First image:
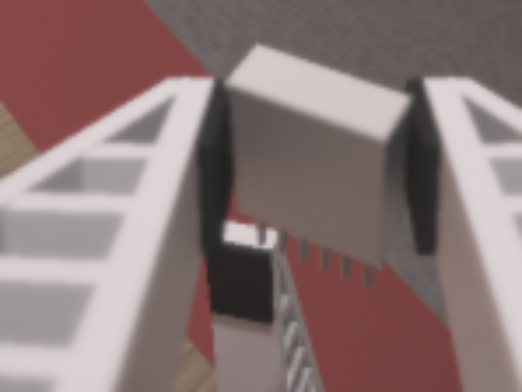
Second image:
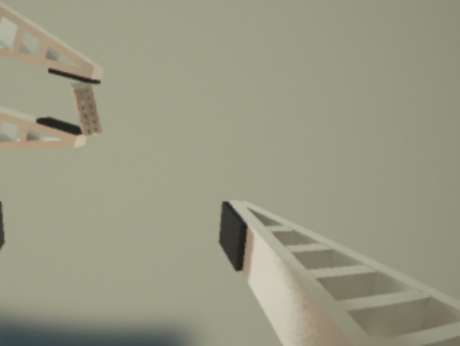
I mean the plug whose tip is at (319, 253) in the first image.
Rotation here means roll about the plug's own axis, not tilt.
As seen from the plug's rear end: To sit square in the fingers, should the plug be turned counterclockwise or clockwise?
Counterclockwise
